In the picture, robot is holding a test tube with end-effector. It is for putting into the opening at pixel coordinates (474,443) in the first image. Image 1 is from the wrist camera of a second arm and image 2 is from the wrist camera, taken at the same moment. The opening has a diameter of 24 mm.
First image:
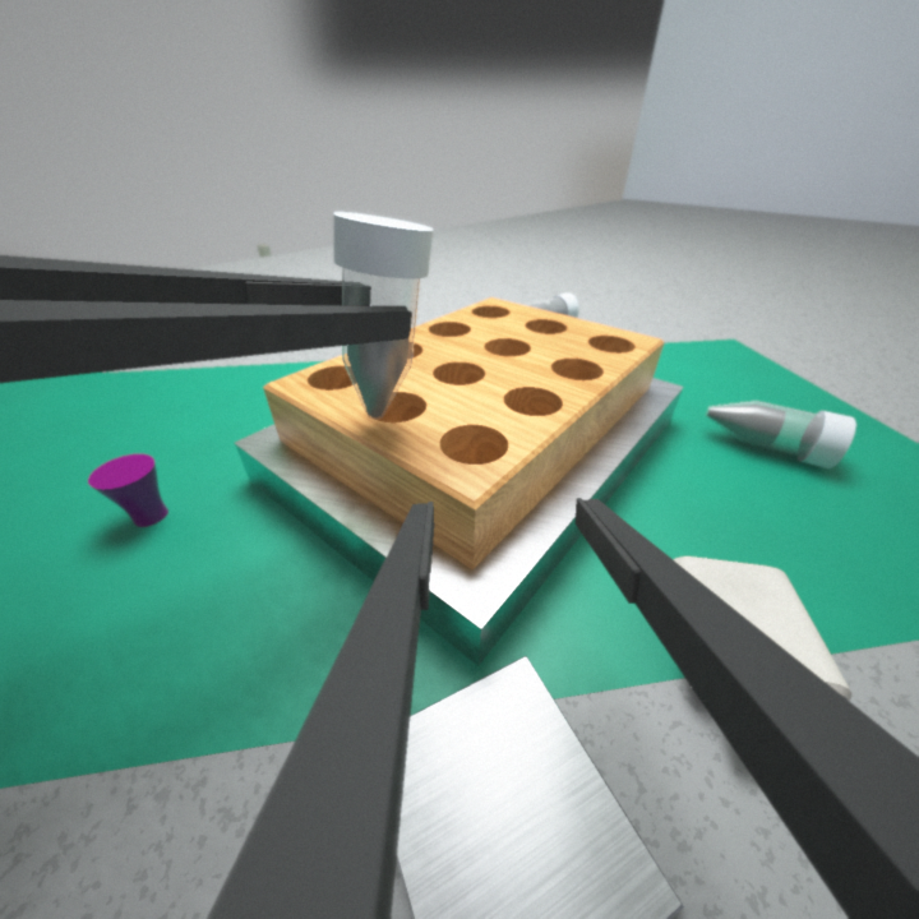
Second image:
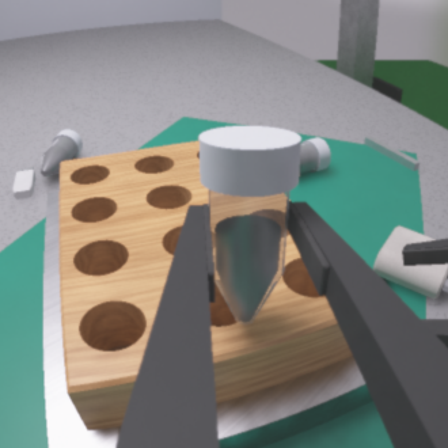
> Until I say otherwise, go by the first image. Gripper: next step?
Tilt the test tube's top 9 degrees left and 4 degrees closer to the camera, pivoting on its tip. Move the test tube 34.6 mm right and 14.5 mm closer to the camera. Then slide it straight in.
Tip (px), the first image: (374, 415)
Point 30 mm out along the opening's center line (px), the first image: (477, 362)
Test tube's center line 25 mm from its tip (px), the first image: (378, 348)
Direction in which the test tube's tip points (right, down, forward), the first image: [-0.15, 0.83, 0.53]
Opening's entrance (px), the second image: (312, 276)
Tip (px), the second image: (244, 319)
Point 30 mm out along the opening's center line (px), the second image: (323, 212)
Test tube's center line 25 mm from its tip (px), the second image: (247, 255)
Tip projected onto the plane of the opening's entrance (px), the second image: (244, 327)
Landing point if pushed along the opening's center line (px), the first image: (376, 425)
